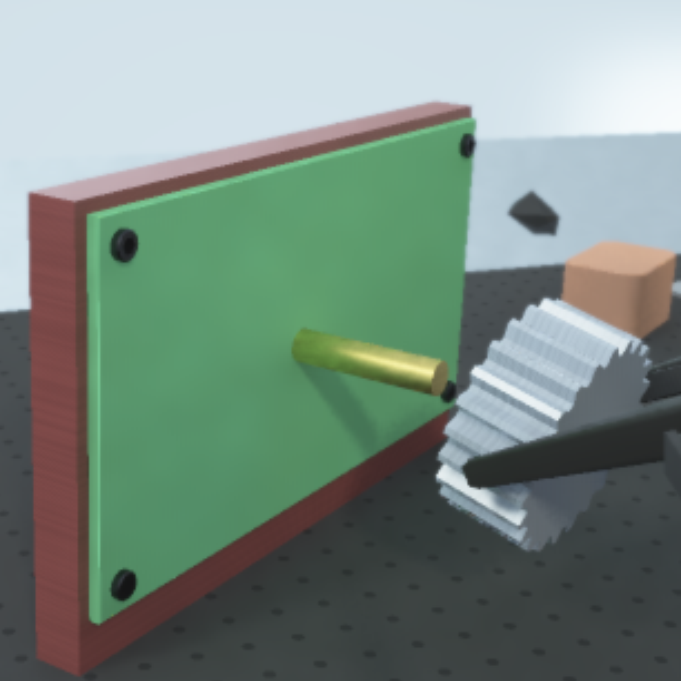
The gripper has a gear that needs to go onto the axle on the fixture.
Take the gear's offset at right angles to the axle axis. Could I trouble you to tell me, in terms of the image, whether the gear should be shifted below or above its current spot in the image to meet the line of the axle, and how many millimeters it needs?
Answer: Above, 1.5 mm
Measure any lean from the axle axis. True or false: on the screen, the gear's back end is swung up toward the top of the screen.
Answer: False
